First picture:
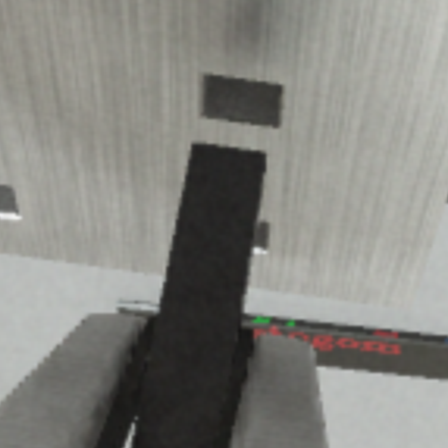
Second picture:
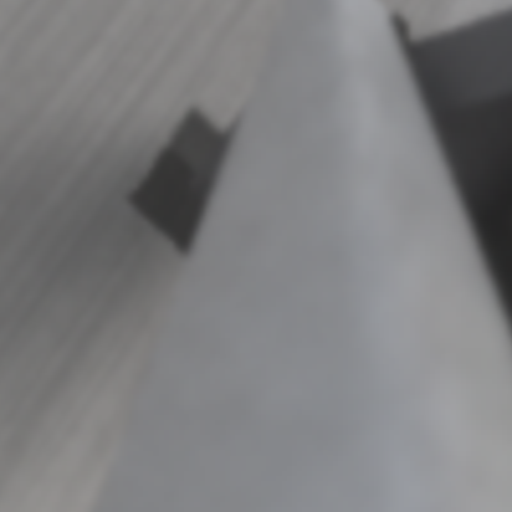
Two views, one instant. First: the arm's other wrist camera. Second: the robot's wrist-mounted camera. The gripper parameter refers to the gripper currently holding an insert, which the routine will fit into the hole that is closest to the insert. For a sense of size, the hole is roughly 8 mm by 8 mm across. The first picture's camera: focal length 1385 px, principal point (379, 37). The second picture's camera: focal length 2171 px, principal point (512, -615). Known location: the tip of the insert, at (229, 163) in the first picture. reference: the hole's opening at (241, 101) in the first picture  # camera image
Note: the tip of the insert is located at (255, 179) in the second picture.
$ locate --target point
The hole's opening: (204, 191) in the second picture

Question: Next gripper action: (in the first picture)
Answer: It's lined up and straight, so slide it straight in.
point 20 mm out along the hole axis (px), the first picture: (208, 280)
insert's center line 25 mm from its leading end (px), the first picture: (184, 408)
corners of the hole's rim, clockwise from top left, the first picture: (202, 74), (281, 86), (277, 126), (201, 116)
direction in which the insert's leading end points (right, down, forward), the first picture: [0.10, -0.81, 0.57]
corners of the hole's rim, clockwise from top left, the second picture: (196, 105), (276, 182), (212, 279), (129, 199)
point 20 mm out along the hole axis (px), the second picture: (356, 147)
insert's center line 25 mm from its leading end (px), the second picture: (466, 119)
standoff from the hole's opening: 7 mm
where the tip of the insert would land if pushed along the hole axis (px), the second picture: (202, 194)
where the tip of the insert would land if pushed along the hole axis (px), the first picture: (241, 99)
